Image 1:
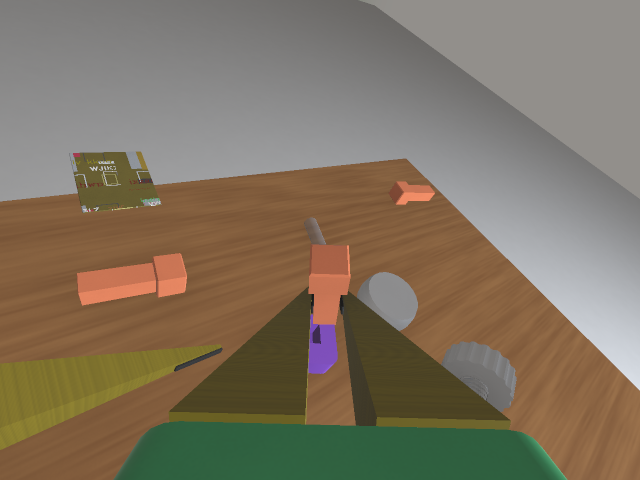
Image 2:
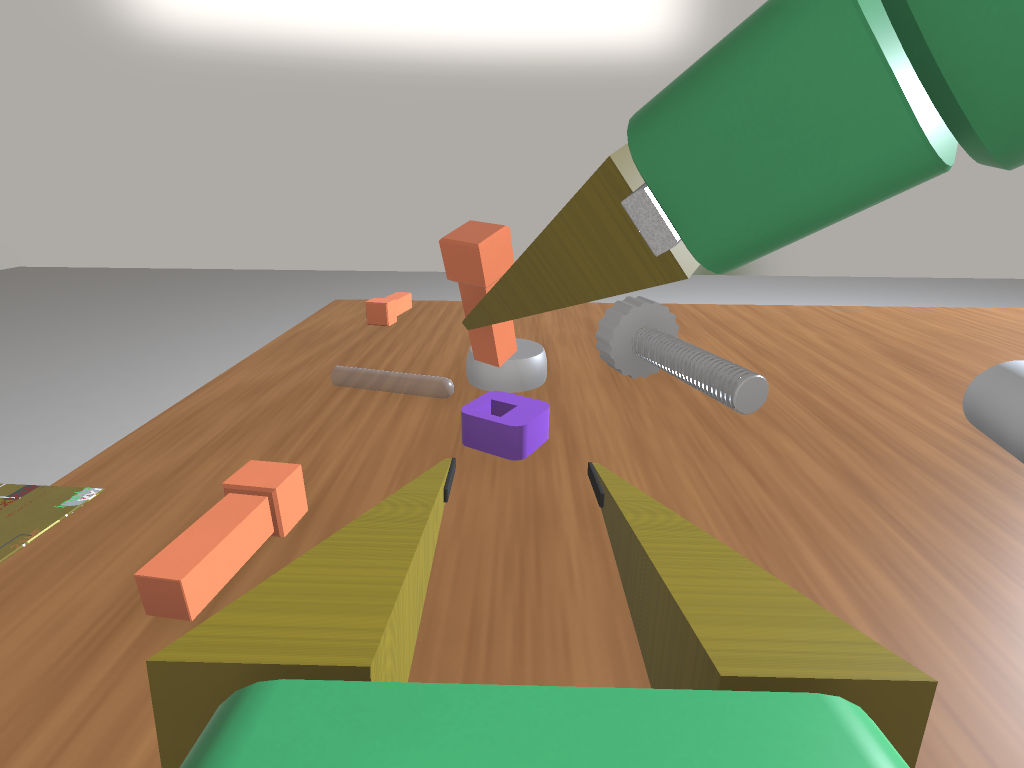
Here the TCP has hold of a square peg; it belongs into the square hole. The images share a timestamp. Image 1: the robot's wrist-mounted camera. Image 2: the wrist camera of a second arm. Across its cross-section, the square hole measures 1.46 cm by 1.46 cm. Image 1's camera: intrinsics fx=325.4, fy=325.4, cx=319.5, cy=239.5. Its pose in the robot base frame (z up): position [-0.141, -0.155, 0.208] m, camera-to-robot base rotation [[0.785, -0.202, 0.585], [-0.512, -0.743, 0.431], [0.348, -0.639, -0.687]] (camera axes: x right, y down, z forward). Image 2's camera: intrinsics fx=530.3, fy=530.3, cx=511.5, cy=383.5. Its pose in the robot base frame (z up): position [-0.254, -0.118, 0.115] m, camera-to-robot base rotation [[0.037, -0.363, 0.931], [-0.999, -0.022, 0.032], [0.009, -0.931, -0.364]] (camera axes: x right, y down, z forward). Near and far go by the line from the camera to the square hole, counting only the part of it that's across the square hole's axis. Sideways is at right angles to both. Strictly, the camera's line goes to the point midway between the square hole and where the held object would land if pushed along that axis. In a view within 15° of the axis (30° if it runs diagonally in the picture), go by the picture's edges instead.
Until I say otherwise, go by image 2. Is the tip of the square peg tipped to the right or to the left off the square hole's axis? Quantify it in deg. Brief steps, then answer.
Tip at (495, 355)
50 mm back along its center line: (477, 250)
If it were straight, that would be at (495, 239)
The difference has a component of 17.9 px to the left
At about 2.52 px/mm, that's 17.9 / 2.52 = 7.1 mm
Its back end leans asin(7.1 / 50) = 8° that way, so its tip points to the right
=> right, 8°

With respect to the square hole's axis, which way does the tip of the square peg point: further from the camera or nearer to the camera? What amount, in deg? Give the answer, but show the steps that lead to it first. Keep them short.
If it were straight, the square peg would be seen about 72° from end-on
It's seen about 55° from end-on
Its back end leans 72 - 55 = 17° nearer to the camera, so its tip points further from the camera
=> further, 17°

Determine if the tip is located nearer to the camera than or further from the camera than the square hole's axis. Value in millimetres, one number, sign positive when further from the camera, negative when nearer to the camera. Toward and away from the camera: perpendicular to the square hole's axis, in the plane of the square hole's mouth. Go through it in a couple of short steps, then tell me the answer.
Image 2: tip at (495, 355), square hole at (495, 407)
Image 1: tip at (324, 314), square hole at (310, 332)
Let g be the gap along the axis, d the offset away from image 2's camera, and s the offset to the right in image 2
s ≈ 0.1 mm
In image 2 it looks 23.2 mm out along the axis: 0.91 g + 0.41 d = 23.2
In image 1 it looks 14.0 mm out along the axis: 0.53 g + 0.79 d - 0.31 s = 14.0
Solving: g = 25.1 mm, d = 0.9 mm
=> 0.9

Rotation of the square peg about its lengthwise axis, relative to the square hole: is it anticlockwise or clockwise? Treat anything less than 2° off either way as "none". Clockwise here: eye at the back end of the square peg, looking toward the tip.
clockwise
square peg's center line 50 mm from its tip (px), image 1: (328, 268)
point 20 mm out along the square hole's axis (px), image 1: (320, 318)
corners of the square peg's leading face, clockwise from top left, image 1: (313, 303), (335, 304), (335, 324), (312, 324)
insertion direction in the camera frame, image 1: [-0.35, 0.64, 0.69]
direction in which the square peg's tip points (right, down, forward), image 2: [0.13, 0.78, 0.62]
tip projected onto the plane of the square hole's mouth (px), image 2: (496, 406)
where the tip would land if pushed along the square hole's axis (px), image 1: (311, 332)

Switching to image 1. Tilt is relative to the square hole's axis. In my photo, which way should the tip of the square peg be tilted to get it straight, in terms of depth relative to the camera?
Toward the camera

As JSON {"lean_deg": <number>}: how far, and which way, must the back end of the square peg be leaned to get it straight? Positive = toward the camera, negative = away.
{"lean_deg": -13}

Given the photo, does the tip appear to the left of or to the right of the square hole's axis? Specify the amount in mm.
right, 0.5 mm
